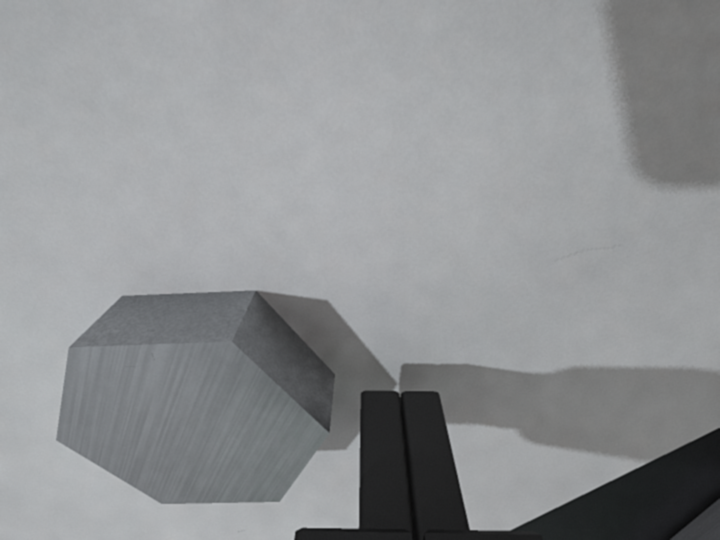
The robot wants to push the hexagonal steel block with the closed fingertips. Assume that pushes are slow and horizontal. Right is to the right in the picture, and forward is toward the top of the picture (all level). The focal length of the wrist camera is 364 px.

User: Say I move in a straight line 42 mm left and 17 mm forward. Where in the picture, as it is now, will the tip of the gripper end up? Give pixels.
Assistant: [233, 361]

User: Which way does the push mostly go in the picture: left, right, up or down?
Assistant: left

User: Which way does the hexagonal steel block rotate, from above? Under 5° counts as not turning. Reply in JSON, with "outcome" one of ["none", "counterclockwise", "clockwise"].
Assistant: {"outcome": "counterclockwise"}

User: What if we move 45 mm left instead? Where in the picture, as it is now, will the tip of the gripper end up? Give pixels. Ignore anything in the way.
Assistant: [233, 407]
